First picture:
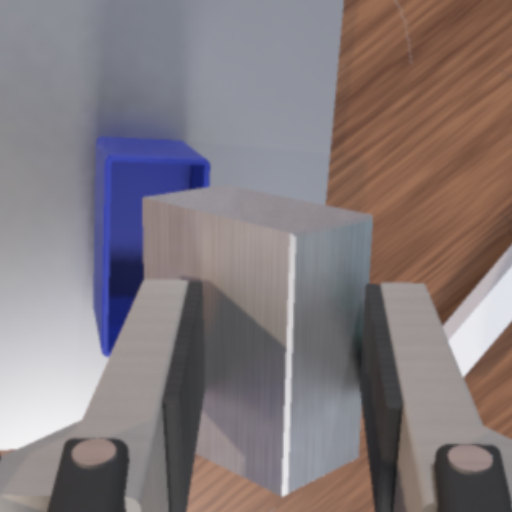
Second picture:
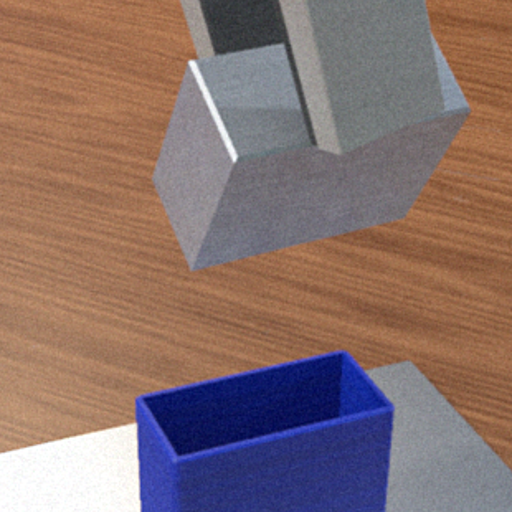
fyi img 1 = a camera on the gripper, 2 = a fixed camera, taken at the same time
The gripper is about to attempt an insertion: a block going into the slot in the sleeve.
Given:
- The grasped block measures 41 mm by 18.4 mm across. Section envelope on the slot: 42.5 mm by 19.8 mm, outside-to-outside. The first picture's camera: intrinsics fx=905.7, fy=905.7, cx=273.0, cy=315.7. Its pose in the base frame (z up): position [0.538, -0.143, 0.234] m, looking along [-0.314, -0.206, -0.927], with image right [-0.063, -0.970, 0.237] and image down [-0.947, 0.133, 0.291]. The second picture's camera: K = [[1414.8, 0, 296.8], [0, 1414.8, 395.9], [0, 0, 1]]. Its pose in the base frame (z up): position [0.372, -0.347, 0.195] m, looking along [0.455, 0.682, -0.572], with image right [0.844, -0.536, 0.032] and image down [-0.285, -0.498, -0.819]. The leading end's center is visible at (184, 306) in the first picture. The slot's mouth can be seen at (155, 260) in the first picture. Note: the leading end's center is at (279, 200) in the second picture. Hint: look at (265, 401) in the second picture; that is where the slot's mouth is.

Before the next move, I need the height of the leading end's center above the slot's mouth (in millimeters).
42.2
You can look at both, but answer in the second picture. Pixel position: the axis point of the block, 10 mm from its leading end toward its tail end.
(294, 169)
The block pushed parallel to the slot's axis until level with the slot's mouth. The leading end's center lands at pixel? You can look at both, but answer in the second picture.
(274, 400)
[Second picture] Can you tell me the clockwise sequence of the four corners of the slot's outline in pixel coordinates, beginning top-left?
(141, 397), (342, 352), (388, 405), (178, 456)
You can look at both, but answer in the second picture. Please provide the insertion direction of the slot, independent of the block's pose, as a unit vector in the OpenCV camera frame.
[-0.03, 0.82, 0.57]
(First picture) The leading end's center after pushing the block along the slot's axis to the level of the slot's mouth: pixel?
(156, 252)
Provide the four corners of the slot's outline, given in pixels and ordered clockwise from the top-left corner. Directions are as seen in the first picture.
(111, 160), (204, 164), (195, 351), (107, 352)
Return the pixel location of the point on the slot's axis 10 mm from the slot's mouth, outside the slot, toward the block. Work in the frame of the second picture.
(266, 357)
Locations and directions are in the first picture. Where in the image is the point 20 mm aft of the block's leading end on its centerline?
(265, 334)
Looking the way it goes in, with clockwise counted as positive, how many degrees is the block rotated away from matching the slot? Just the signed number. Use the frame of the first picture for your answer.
-4
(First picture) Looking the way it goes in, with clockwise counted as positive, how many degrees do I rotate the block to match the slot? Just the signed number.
+4
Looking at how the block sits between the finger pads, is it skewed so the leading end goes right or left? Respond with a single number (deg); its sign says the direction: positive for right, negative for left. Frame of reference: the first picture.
-47
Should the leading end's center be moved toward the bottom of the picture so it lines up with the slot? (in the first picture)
yes
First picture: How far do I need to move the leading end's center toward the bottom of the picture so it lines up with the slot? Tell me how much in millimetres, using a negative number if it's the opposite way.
1.8
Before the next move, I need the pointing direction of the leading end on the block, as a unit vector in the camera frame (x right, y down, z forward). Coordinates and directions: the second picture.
[-0.26, 0.41, 0.88]
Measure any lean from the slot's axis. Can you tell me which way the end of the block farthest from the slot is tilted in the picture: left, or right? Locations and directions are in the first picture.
Right
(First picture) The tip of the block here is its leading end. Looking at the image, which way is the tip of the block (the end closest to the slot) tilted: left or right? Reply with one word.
left
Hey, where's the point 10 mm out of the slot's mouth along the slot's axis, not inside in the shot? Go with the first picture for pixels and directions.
(160, 271)
